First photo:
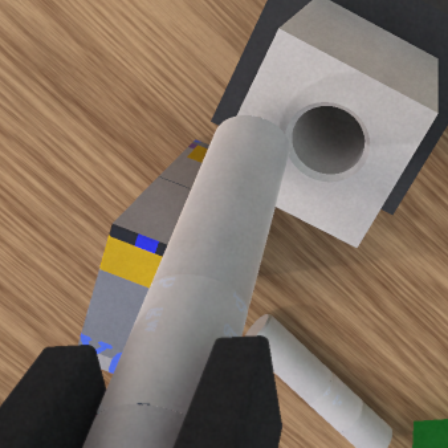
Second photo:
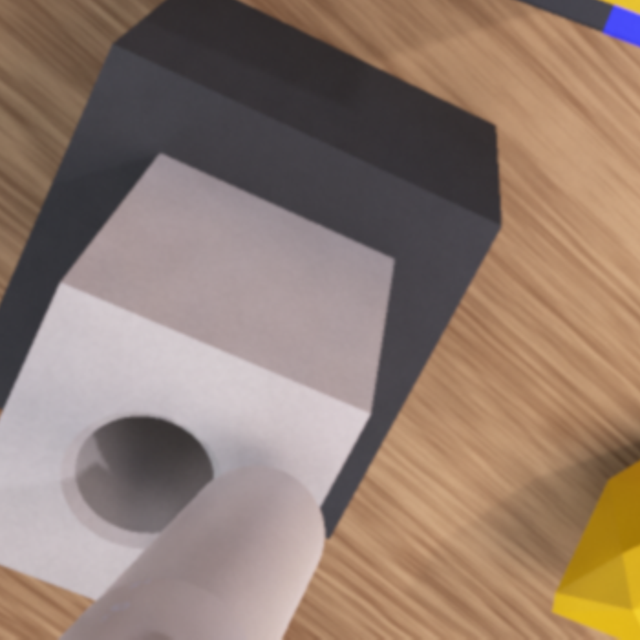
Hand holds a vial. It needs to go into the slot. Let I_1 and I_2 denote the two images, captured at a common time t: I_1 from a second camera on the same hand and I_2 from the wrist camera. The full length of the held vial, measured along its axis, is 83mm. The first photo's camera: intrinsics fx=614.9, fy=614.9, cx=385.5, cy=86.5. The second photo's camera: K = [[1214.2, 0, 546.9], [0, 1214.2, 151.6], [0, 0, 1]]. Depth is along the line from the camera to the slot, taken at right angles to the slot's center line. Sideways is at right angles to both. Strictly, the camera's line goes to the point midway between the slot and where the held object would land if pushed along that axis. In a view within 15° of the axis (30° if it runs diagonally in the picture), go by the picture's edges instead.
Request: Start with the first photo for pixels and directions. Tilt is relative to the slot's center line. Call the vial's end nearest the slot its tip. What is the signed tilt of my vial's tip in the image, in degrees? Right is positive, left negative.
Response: -11°
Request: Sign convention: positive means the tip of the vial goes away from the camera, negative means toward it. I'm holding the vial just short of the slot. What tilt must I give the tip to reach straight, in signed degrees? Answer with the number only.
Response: 16
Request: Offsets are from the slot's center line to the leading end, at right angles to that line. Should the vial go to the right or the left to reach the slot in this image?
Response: The right
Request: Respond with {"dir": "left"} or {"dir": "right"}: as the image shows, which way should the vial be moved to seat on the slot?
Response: {"dir": "right"}
